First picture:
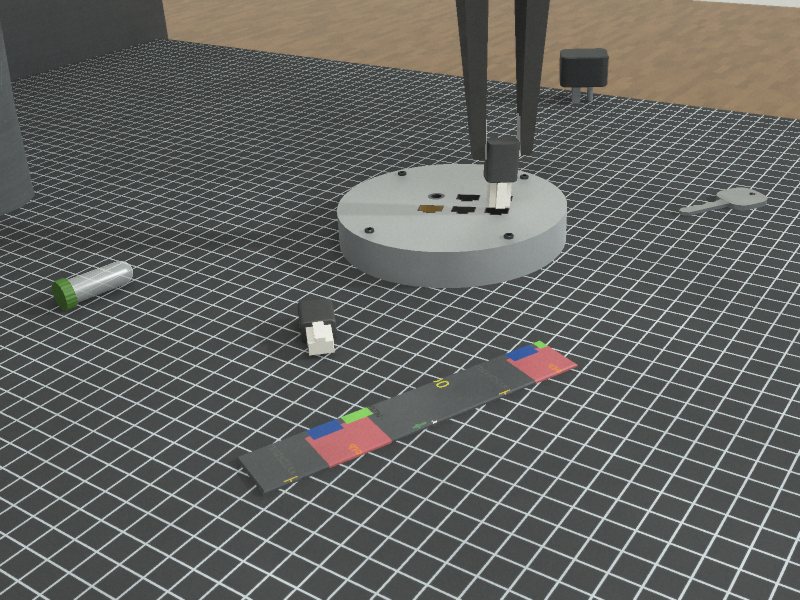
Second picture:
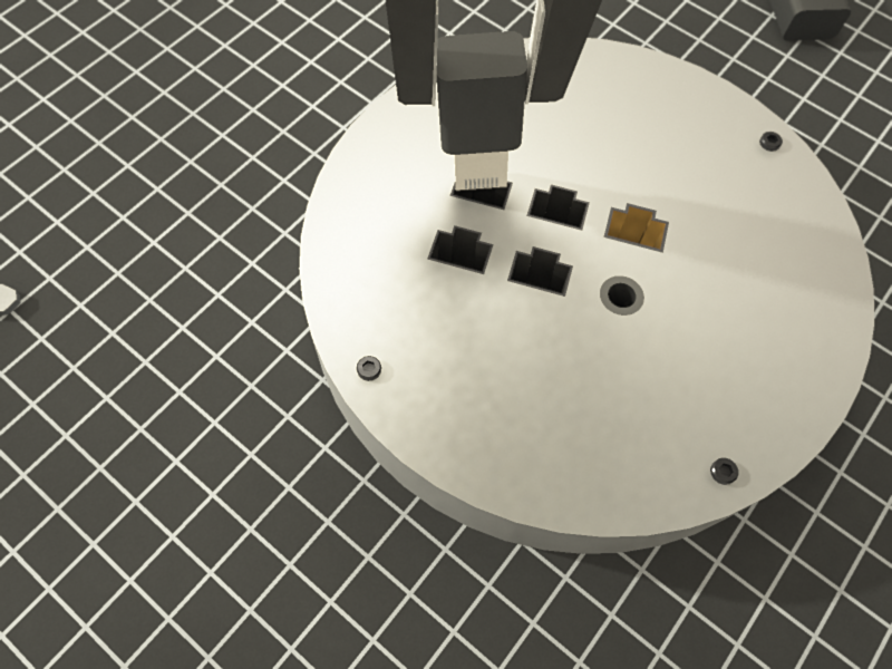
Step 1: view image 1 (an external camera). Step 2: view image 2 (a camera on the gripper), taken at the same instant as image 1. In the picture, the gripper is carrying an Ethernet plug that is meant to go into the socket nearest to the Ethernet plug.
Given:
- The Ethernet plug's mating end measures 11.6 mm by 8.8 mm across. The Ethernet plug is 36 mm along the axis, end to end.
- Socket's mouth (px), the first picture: [496, 210]
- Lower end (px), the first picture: [498, 204]
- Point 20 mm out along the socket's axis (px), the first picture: [496, 176]
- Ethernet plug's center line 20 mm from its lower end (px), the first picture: [500, 170]
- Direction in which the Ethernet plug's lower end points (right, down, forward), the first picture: [-0.02, 0.88, 0.48]
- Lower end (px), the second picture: [480, 177]
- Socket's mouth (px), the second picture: [481, 189]
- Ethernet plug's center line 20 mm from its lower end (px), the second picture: [480, 116]
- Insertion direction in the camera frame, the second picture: [-0.03, 0.42, 0.91]
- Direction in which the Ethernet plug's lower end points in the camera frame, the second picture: [0.04, 0.44, 0.90]
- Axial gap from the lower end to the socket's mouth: 3.6 mm
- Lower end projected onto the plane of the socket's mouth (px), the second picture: [479, 186]
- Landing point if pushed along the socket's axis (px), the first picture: [498, 211]
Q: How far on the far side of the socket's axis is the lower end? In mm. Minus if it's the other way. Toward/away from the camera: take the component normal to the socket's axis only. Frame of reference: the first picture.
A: -0.6
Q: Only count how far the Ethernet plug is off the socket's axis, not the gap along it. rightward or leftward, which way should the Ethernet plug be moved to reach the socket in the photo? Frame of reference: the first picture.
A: leftward
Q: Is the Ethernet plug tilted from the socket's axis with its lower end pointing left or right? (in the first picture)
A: Left
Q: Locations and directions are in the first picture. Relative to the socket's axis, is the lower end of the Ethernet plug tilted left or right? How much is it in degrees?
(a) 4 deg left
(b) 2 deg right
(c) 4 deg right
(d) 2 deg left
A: a
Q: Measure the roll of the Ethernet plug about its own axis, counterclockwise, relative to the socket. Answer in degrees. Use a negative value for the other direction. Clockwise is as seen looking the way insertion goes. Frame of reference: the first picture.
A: 20
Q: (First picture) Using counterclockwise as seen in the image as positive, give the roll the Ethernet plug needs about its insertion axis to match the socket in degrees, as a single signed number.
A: -20
